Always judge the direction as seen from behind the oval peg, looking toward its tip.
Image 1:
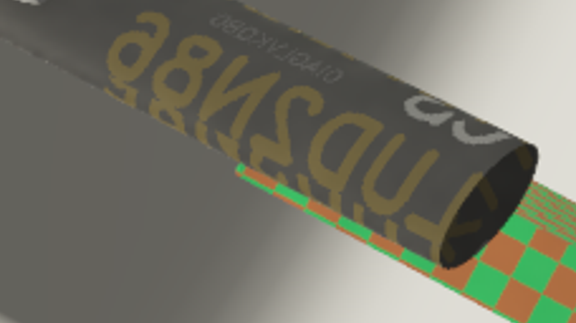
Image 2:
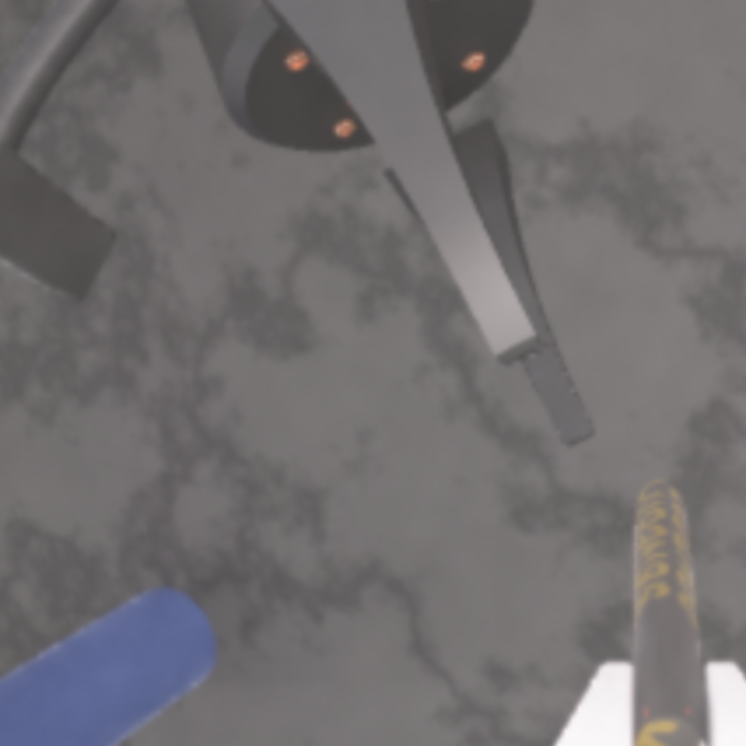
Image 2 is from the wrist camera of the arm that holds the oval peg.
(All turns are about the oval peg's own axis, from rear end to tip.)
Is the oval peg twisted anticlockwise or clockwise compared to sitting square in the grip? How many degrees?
anticlockwise, 6°
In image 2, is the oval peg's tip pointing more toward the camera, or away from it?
away
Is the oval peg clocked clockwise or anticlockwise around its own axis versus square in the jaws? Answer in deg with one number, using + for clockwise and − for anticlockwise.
-6
